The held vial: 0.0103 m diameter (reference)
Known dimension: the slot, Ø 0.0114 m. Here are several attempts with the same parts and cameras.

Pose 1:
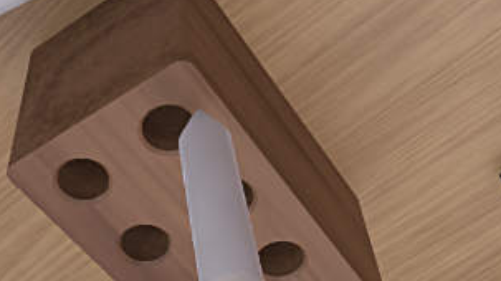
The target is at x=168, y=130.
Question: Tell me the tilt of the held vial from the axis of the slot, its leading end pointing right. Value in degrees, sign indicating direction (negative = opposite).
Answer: -4
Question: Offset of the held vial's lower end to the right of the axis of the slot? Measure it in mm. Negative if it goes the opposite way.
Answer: +6.4
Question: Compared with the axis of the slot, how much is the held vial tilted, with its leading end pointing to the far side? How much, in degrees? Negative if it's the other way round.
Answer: -2
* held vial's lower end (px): x=199, y=115

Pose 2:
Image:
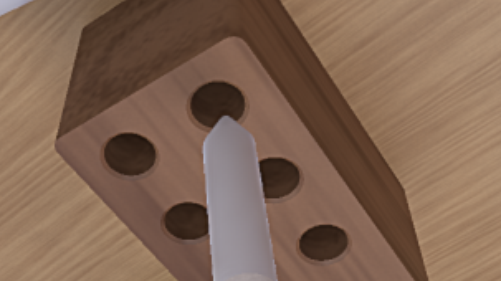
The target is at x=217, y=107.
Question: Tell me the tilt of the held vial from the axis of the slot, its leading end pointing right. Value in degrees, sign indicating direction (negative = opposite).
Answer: -3
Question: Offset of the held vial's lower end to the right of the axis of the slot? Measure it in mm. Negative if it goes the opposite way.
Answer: +1.6
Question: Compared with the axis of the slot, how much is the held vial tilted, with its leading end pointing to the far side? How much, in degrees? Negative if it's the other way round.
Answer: 0
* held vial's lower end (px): x=225, y=121
